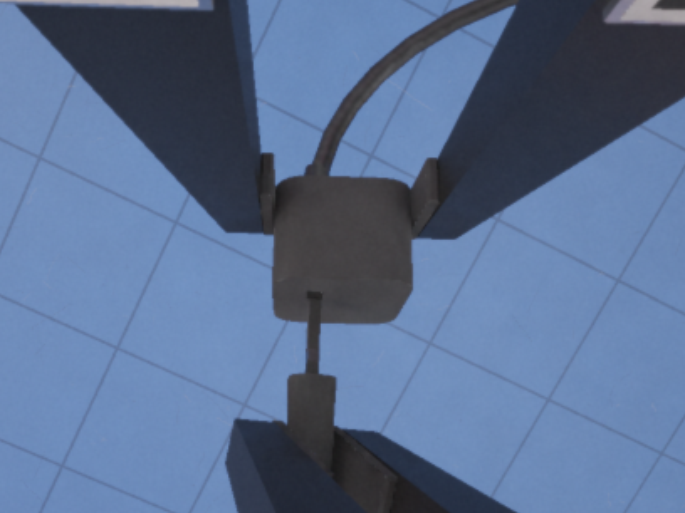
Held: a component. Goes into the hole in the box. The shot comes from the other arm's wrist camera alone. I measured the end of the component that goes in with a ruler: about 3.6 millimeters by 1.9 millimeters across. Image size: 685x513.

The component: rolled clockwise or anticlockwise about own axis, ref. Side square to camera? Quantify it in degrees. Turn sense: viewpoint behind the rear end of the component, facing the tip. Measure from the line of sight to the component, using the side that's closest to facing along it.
Hard to tell from this view: probably between 26° clockwise and 11° anticlockwise. A closer look or another angle would help.
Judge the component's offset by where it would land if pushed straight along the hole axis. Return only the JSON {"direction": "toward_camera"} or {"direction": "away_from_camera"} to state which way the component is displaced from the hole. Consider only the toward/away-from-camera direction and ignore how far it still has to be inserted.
{"direction": "away_from_camera"}
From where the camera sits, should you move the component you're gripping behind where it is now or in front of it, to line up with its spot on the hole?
In front
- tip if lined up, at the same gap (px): [314, 296]
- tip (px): [314, 301]
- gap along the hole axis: 0.000 m
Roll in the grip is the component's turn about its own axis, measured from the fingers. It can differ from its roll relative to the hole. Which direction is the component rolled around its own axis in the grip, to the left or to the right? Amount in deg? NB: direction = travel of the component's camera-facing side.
Hard to tell from this view: probably between 28° left and 9° right. I'd look again from closer, or from another side.
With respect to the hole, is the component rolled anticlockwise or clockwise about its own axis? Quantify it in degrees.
Hard to tell from this view: probably between 11° clockwise and 26° anticlockwise. I'd look again from closer, or from another side.
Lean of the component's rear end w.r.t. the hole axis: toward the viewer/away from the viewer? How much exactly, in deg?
0°
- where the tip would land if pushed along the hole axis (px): [314, 300]
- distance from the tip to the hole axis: 0.003 m
